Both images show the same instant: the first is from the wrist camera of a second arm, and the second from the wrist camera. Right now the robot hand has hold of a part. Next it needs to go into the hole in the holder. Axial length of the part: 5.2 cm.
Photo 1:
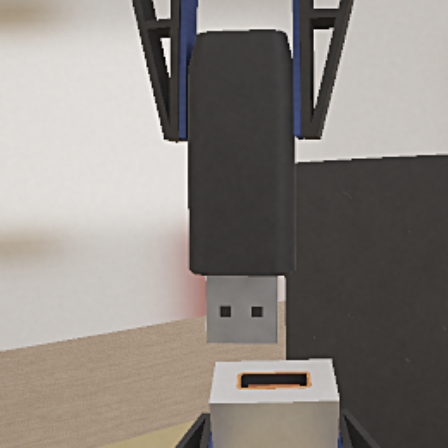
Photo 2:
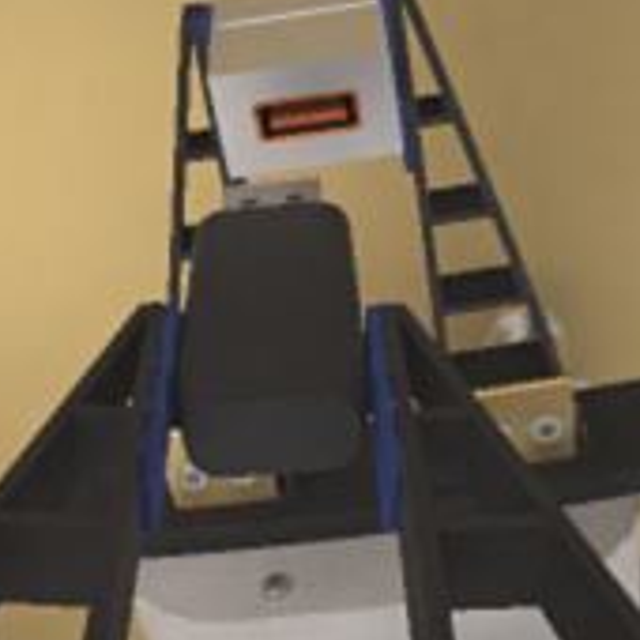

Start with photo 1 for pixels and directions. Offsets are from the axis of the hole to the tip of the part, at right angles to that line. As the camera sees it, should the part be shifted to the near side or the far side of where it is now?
the far side

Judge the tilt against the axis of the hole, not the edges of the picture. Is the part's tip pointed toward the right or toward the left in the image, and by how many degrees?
Toward the left, 2°

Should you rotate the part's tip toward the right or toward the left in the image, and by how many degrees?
Toward the right, 2°

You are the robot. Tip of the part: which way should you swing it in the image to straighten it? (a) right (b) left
a

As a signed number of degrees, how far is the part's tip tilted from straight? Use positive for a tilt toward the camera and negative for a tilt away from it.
+12°

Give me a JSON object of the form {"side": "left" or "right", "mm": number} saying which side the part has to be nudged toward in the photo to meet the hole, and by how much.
{"side": "right", "mm": 5.3}

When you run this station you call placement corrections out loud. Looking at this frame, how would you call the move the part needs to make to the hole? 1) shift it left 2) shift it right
2
